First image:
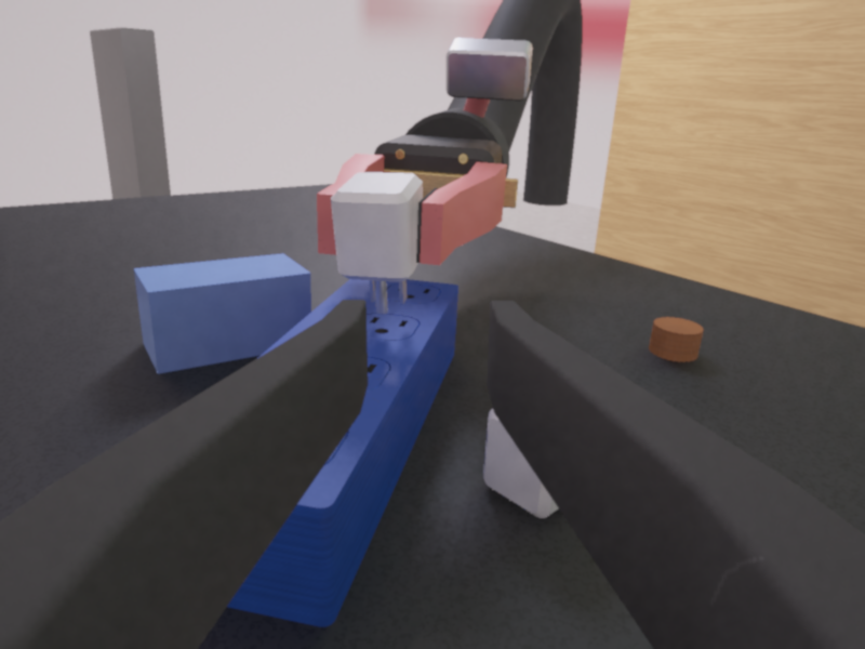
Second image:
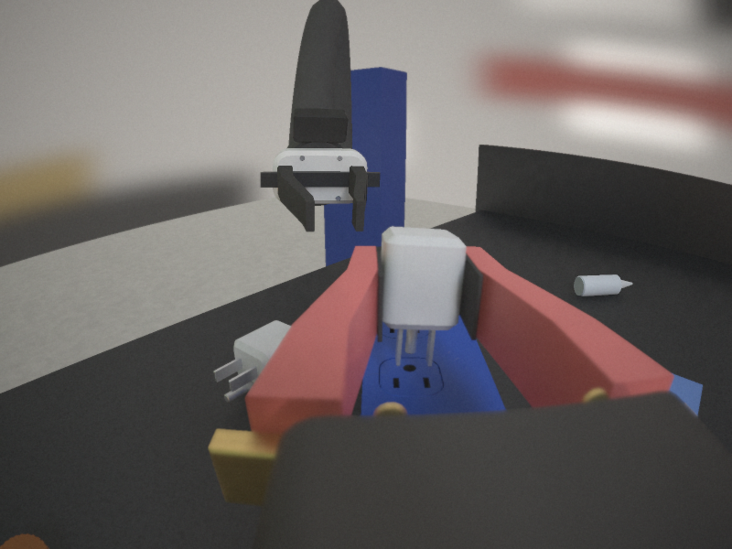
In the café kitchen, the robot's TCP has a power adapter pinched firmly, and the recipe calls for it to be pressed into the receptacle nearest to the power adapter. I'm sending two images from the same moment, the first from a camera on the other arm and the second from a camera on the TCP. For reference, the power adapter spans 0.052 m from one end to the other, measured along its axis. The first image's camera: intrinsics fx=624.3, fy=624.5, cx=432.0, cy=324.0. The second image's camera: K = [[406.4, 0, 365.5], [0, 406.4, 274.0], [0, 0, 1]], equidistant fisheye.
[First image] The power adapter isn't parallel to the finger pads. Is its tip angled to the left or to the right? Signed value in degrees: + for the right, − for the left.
3
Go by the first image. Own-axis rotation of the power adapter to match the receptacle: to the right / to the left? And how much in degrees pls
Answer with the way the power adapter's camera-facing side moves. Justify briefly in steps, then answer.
Across its tip, its midline runs from [369, 305] to [402, 307]
Matched to the receptacle, that would run from [369, 304] to [402, 307]
So it's rolled about 1° to the right
So: left, 1°
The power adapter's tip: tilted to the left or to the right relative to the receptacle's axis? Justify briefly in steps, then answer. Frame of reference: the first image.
Tip at [385, 306]
50 mm back along its center line: [378, 188]
If it were straight, that would be at [388, 184]
The difference has a component of 10.5 px to the left
At about 2.62 px/mm, that's 10.5 / 2.62 = 4.0 mm
Its back end leans asin(4.0 / 50) = 5° that way, so its tip points to the right
So: right
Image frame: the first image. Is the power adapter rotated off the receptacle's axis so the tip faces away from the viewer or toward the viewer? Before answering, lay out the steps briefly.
If it were straight, the power adapter would be seen about 70° from end-on
It's seen about 63° from end-on
Its back end leans 70 - 63 = 7° toward the viewer, so its tip points away from the viewer
So: away
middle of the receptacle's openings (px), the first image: [385, 326]
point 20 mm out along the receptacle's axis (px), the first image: [386, 280]
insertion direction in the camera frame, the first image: [-0.05, 0.93, 0.36]
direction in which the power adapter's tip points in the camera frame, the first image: [0.02, 0.88, 0.48]
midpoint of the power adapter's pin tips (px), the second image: [411, 357]
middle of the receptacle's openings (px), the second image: [410, 375]
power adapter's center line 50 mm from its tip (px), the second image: [421, 237]
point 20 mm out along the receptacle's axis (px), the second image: [413, 335]
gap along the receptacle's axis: 8.9 mm
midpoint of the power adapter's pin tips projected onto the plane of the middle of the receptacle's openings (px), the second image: [410, 375]
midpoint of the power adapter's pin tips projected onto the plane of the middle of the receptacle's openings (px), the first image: [385, 326]
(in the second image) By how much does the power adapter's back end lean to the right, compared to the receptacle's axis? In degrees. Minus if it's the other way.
2
